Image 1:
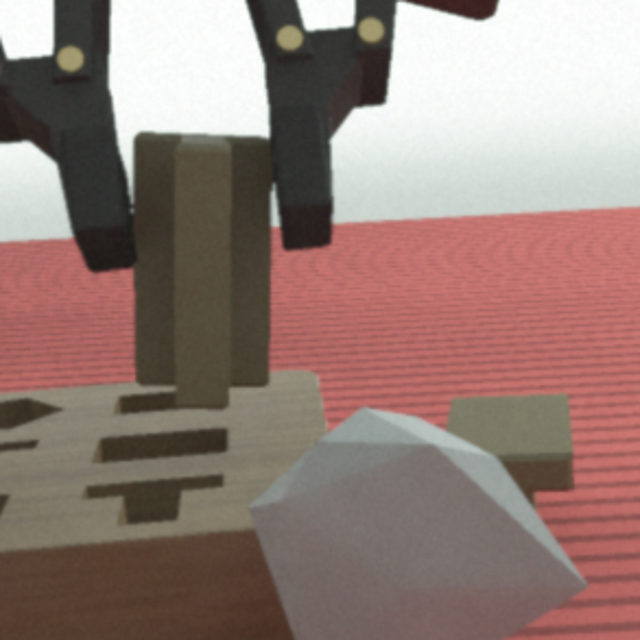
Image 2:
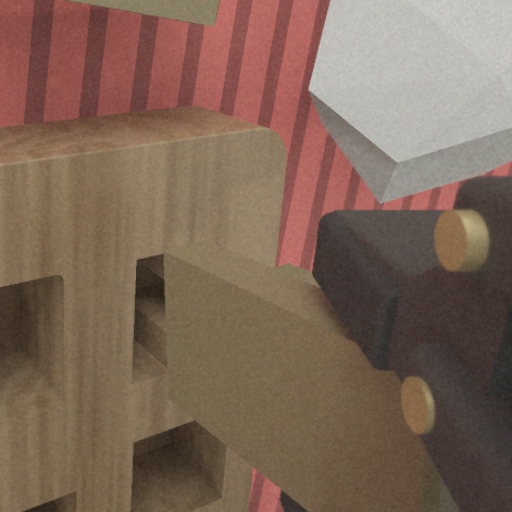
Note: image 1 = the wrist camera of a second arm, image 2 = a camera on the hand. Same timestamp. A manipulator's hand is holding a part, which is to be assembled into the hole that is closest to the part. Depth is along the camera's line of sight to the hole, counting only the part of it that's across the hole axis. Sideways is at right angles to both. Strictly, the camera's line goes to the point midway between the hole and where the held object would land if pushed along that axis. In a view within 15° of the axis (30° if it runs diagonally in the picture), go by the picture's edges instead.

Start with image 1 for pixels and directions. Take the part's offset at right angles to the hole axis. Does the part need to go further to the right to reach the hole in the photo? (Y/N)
N
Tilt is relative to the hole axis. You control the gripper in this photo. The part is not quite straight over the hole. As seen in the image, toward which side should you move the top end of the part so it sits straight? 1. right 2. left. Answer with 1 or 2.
2
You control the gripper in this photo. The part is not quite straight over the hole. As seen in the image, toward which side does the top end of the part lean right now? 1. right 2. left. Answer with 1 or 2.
1
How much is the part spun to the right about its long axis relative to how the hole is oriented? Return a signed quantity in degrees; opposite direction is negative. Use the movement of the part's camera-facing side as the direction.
1
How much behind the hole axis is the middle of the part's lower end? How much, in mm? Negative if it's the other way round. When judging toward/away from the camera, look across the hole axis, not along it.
6.4
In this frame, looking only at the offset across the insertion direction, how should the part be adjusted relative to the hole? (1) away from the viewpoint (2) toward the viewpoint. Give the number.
2
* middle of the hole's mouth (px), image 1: x=151, y=500
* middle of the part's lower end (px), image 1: x=202, y=394
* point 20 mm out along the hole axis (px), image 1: x=139, y=401
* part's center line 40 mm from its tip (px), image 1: x=202, y=187
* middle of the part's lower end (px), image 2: x=225, y=304
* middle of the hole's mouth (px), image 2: x=191, y=308
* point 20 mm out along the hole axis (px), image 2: x=257, y=357
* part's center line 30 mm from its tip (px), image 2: x=369, y=380
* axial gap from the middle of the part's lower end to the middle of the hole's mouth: 18.5 mm
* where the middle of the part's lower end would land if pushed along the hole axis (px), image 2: x=164, y=263
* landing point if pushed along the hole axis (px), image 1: x=212, y=484
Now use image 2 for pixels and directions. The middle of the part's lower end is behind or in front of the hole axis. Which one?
in front
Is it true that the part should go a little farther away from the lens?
Yes
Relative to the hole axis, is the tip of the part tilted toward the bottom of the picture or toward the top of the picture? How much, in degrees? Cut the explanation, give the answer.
down, 5°
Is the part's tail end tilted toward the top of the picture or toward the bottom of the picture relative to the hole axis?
up
